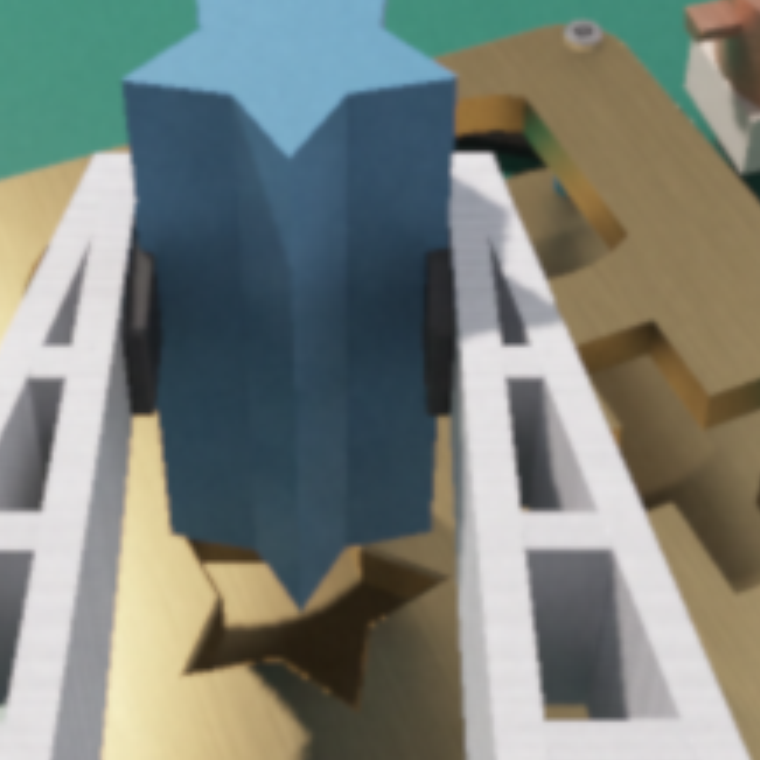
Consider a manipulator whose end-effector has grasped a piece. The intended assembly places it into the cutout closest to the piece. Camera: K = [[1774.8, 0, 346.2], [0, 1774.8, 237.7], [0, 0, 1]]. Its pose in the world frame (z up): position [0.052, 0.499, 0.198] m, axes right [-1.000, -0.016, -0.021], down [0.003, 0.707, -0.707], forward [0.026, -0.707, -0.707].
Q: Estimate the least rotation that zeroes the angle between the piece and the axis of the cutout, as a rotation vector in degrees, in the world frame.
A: [-2, 1, 0]
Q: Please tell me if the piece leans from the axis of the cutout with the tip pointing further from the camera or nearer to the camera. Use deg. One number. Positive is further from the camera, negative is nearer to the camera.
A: -2
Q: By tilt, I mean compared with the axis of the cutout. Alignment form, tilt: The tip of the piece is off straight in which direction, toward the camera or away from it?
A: The tip is off straight by 2° toward the camera.
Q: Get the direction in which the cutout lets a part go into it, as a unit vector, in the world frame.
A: [0.00, 0.00, -1.00]
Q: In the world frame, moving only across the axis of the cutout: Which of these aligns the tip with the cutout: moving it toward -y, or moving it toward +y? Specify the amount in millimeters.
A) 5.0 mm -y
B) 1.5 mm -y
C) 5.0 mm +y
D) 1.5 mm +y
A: C
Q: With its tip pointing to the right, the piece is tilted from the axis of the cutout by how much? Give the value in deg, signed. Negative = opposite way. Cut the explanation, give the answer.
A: -1
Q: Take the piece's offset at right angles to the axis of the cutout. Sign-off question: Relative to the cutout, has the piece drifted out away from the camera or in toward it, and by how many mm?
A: Out away from the camera, 5.0 mm
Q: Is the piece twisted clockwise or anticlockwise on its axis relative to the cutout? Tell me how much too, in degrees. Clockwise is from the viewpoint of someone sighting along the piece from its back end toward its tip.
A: clockwise, 22°
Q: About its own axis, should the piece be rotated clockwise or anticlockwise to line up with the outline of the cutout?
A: anticlockwise
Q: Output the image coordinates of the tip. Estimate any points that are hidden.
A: (300, 500)
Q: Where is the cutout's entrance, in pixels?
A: (300, 589)
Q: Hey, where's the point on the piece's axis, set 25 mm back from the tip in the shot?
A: (297, 339)
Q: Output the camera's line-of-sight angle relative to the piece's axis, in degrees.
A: 38°
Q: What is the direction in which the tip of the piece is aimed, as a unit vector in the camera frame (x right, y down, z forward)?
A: [0.00, 0.73, 0.68]
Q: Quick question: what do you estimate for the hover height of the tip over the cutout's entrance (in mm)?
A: 9.4 mm
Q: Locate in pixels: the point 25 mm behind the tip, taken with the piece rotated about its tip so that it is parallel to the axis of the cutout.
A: (290, 345)
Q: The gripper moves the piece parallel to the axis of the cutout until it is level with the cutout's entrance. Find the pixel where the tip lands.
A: (304, 551)
